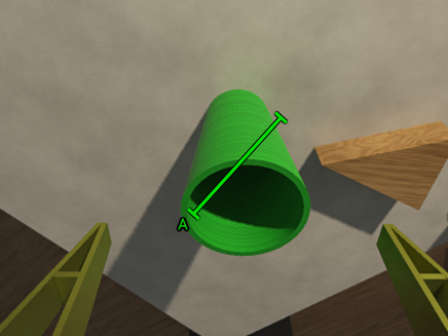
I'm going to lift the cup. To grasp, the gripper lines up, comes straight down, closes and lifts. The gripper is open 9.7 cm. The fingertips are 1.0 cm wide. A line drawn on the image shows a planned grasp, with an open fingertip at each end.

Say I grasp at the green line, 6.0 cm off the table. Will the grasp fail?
No.
